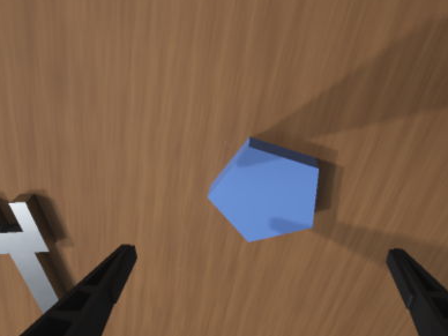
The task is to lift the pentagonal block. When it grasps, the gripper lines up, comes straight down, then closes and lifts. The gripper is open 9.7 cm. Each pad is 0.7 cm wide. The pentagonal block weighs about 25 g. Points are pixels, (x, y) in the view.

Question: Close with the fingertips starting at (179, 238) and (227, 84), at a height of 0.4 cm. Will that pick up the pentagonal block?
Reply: No.
